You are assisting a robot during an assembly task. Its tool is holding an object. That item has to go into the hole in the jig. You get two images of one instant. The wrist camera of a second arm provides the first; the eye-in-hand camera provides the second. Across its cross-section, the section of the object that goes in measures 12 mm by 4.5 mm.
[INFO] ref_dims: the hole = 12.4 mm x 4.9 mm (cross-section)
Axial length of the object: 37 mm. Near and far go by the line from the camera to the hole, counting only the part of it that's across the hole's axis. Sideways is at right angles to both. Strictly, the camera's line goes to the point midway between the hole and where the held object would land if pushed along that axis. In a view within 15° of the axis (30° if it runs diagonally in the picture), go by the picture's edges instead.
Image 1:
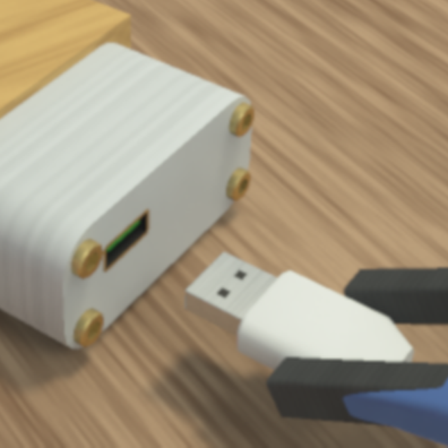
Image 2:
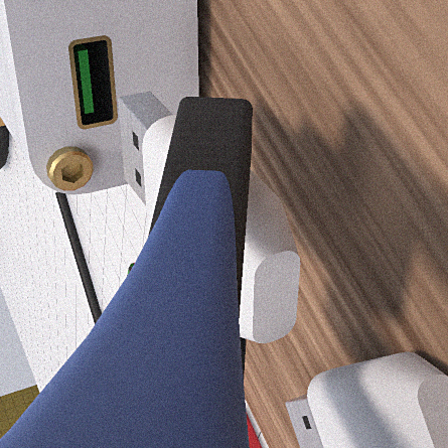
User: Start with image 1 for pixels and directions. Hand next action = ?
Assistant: It's lined up and straight, so guide it straight in.
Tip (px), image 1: (203, 279)
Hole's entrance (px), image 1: (126, 240)
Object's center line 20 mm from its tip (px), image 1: (304, 330)
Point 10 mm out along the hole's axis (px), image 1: (172, 262)
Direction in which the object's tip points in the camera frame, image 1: [-0.82, -0.32, 0.47]
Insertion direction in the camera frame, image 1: [-0.82, -0.32, 0.47]
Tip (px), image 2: (136, 135)
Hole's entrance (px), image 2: (93, 83)
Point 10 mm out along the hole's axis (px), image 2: (118, 112)
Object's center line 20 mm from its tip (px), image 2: (202, 212)
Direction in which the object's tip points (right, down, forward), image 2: [-0.48, -0.55, 0.68]
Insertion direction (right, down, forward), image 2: [-0.48, -0.55, 0.68]
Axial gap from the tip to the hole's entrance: 16.7 mm
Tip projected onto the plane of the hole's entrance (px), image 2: (94, 84)
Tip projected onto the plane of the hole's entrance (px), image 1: (126, 240)
